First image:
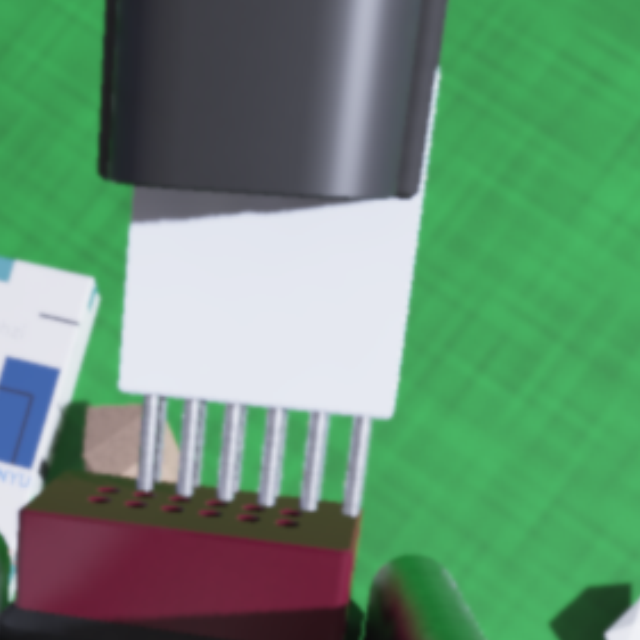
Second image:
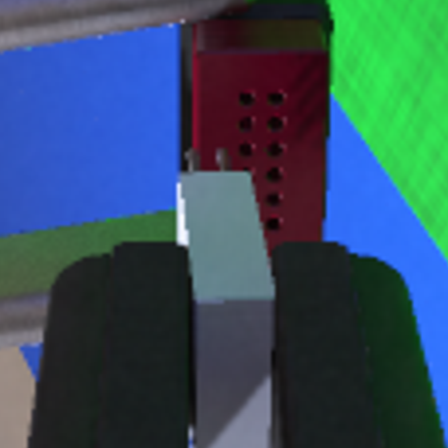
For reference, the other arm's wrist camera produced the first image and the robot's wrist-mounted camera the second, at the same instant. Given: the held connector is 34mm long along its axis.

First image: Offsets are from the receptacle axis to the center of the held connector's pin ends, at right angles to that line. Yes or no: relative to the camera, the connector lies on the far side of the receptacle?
No
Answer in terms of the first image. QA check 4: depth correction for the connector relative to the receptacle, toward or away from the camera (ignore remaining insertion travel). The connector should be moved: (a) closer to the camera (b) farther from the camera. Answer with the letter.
b
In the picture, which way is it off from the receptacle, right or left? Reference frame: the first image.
right
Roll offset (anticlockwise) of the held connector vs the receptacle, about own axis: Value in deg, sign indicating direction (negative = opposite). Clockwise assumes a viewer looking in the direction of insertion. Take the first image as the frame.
-0.1
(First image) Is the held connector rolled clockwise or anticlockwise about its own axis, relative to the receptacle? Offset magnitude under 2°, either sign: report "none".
none
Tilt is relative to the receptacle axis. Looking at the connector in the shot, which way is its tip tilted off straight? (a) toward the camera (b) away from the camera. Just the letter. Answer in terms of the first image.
a
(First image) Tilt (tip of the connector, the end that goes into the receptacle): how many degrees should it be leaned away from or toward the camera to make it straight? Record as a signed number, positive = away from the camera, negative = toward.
2.6°
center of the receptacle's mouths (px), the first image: (195, 506)
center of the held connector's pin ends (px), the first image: (248, 496)
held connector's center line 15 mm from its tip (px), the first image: (266, 318)
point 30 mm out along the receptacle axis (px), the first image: (223, 165)
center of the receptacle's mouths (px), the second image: (260, 162)
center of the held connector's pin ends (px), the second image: (207, 217)
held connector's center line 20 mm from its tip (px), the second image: (221, 310)
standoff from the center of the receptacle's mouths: 0.34 cm
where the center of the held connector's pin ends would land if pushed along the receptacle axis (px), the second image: (206, 203)
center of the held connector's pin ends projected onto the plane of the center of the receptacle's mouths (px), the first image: (244, 533)
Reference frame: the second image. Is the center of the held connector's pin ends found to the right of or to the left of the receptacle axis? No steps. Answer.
left
